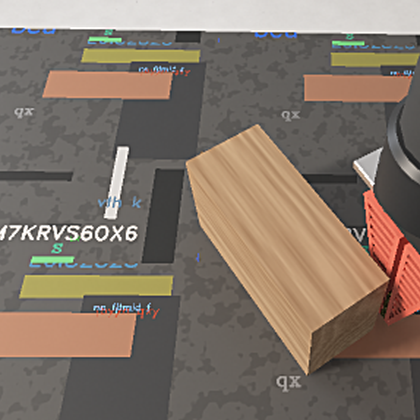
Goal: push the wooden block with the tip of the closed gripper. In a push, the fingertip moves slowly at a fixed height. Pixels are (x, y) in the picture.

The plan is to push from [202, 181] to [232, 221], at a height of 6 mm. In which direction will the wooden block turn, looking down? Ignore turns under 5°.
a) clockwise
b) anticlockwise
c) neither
c
